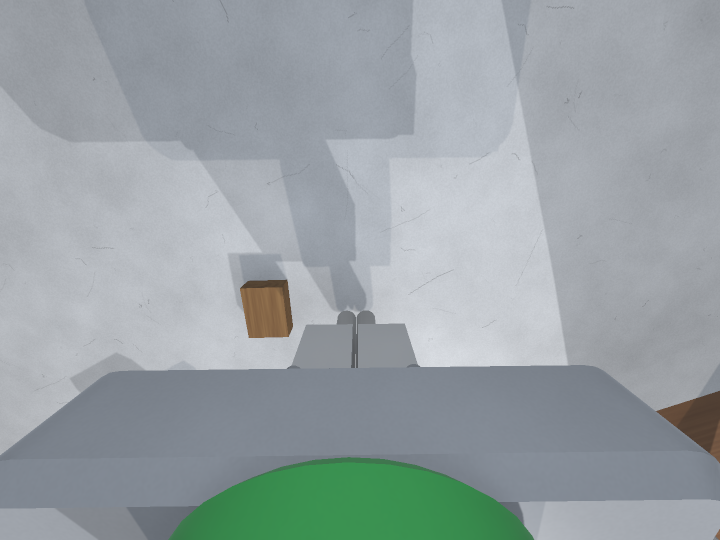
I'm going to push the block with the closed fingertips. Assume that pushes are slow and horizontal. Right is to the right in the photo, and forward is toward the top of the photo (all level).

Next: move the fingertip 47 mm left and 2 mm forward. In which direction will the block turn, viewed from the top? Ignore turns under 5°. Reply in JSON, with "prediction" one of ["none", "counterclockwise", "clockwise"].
{"prediction": "clockwise"}
